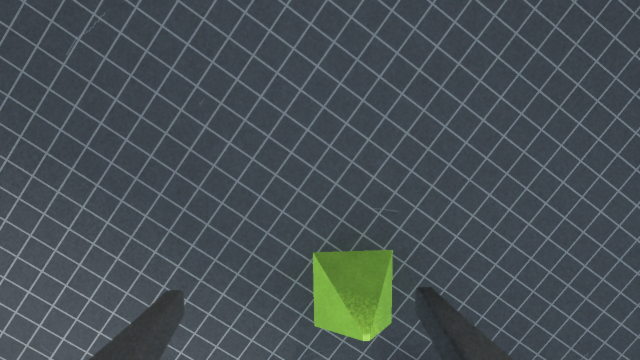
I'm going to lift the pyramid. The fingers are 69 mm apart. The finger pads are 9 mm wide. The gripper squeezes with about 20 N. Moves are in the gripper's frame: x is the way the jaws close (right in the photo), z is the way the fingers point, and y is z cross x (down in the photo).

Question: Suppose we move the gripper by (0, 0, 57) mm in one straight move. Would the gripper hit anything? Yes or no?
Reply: No
